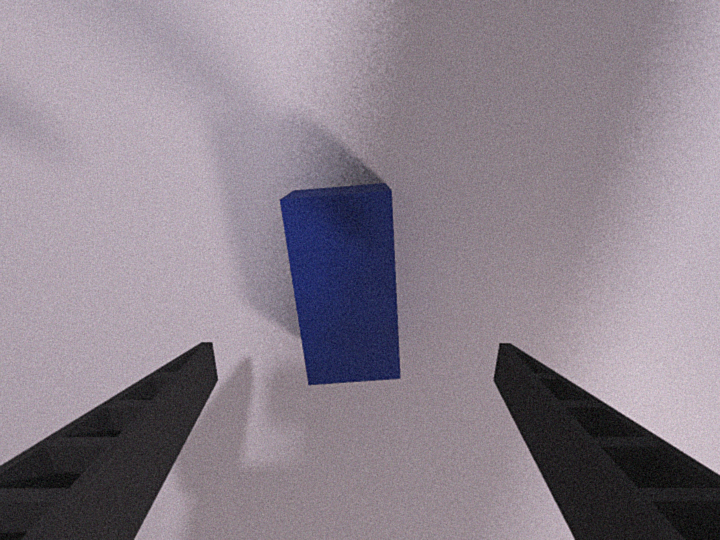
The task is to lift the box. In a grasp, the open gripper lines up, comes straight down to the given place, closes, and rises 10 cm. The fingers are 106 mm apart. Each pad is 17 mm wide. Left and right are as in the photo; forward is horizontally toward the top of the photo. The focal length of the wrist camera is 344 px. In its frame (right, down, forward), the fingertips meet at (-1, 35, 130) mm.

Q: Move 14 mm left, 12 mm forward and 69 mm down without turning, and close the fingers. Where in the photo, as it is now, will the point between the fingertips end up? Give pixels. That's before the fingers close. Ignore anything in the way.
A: (331, 270)

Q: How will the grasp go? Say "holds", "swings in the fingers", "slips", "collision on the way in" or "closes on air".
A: holds
